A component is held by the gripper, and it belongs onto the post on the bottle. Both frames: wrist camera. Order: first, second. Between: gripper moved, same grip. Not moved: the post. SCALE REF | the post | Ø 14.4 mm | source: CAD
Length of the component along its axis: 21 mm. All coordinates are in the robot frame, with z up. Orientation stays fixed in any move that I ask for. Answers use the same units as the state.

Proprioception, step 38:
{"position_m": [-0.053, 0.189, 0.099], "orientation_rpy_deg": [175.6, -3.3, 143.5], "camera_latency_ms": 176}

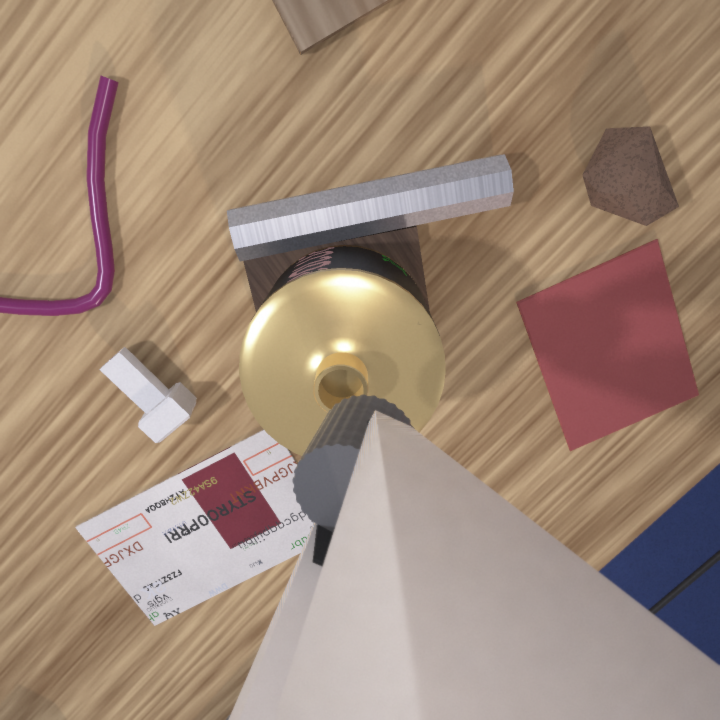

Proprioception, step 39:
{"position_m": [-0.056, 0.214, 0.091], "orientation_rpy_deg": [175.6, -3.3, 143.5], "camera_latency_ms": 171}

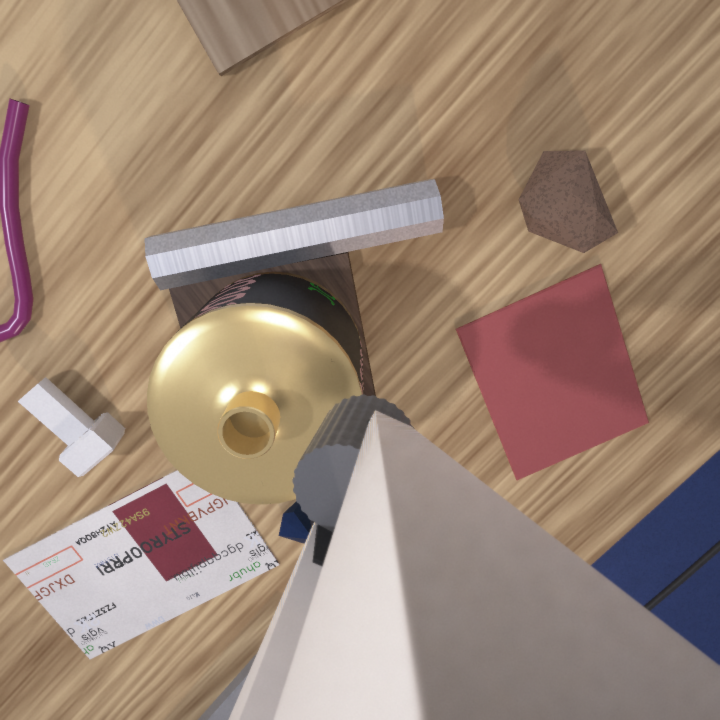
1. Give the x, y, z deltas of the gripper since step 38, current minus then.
[-0.003, 0.025, -0.008]
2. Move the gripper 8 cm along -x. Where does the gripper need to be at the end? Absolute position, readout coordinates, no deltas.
[-0.136, 0.214, 0.091]
